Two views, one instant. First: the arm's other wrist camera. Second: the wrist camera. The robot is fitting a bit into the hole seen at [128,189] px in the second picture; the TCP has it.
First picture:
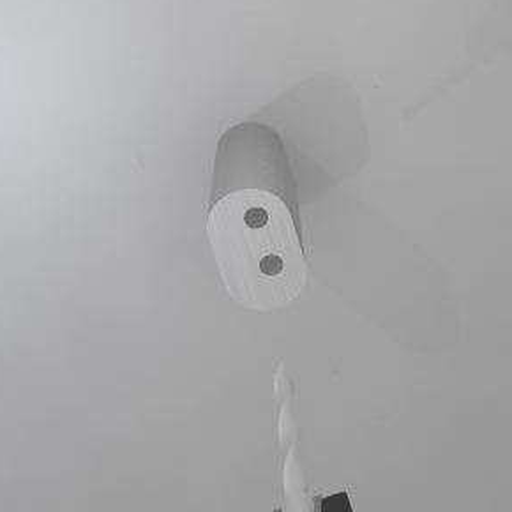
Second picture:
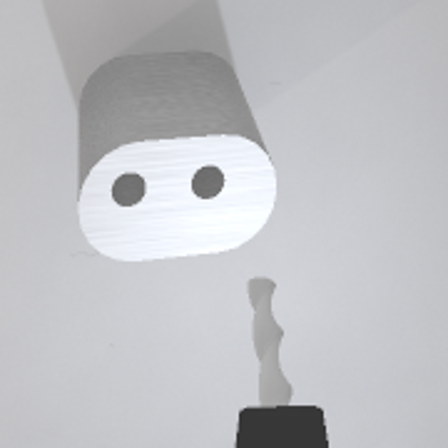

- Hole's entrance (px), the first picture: [256, 217]
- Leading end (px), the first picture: [282, 371]
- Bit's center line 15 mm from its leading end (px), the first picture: [289, 430]
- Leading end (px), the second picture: [261, 284]
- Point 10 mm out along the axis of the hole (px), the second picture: [132, 224]
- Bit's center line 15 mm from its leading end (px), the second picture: [270, 354]
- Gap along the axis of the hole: 27.9 mm
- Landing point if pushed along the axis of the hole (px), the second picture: [229, 177]
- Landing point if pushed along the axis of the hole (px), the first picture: [277, 277]
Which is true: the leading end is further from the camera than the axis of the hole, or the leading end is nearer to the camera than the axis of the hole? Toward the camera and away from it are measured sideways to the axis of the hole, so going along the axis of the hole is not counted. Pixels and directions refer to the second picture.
Further
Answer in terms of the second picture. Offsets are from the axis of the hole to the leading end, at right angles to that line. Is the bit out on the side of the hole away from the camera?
Yes
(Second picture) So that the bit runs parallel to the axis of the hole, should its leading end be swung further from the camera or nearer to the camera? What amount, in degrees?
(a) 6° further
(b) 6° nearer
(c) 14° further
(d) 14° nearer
b
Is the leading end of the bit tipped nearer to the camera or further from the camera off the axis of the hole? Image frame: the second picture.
Further
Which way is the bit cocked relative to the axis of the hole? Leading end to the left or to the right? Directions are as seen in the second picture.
Right
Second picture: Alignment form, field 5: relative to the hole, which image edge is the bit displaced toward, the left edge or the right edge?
Right edge
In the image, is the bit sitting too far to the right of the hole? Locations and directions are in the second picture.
Yes
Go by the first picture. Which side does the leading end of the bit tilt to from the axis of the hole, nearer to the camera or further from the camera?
Further
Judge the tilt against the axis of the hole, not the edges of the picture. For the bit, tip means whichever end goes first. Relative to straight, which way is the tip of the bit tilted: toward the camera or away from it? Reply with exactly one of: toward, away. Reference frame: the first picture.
away
